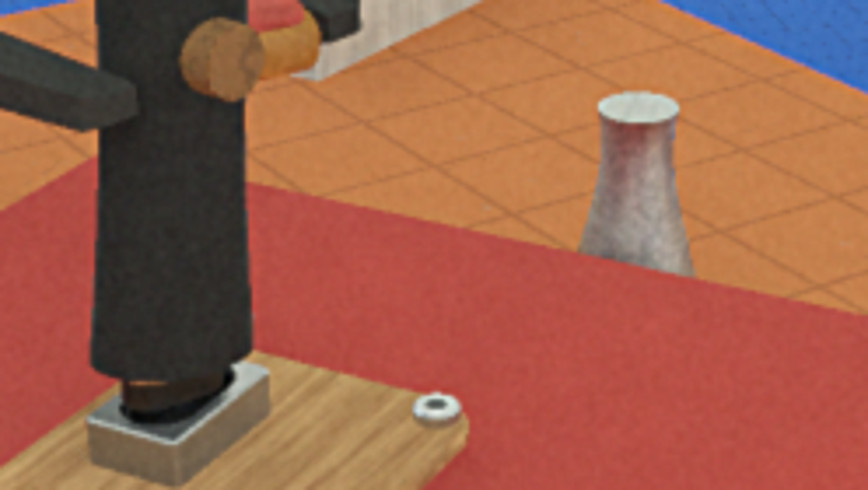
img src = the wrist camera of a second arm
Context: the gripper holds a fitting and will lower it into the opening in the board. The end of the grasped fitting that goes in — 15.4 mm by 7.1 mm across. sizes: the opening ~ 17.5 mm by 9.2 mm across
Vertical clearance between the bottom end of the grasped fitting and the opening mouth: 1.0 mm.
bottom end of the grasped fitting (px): [172, 393]
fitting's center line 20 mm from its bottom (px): [172, 248]
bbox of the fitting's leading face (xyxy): [123, 375, 221, 411]
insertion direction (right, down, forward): [0.02, 0.88, 0.48]
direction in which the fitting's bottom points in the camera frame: [-0.04, 0.92, 0.39]
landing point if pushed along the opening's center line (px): [173, 399]
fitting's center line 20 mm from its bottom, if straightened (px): [161, 254]

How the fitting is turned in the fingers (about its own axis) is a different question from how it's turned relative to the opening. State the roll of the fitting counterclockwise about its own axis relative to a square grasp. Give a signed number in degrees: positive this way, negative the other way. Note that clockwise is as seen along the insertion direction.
0.1

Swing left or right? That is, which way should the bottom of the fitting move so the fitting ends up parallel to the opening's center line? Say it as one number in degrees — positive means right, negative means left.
4.1

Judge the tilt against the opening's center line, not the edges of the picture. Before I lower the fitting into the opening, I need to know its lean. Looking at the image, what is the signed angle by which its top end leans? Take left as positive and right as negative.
-4.1°

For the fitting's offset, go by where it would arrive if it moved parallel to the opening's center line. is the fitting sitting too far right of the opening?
no

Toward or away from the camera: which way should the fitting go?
Away from the camera

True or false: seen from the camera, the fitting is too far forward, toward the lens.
True

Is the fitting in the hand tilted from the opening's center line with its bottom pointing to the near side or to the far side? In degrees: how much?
5.4° to the near side

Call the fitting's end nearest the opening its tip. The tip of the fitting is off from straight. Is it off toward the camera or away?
toward

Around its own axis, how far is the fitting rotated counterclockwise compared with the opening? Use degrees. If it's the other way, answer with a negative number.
-14.5

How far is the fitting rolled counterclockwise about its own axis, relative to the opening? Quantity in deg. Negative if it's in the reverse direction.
-14.5
